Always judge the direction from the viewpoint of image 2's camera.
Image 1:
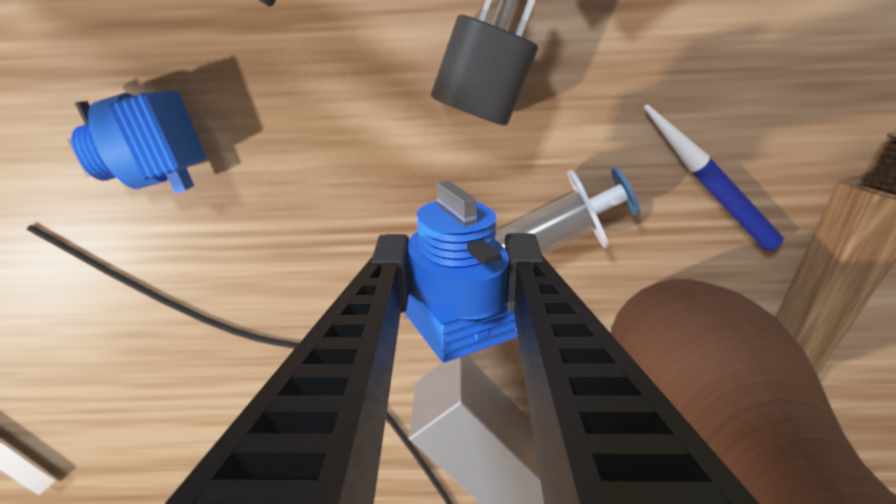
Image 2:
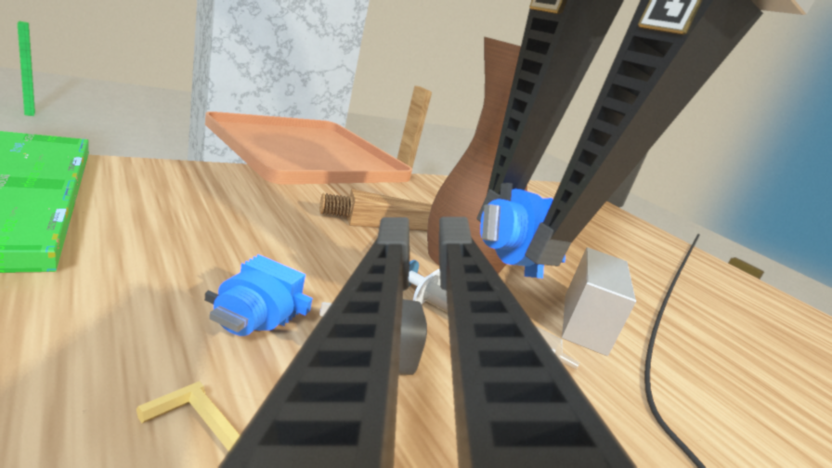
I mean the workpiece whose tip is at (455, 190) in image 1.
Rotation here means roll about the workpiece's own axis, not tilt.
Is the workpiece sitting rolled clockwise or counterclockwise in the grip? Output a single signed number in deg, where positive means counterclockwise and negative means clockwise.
28
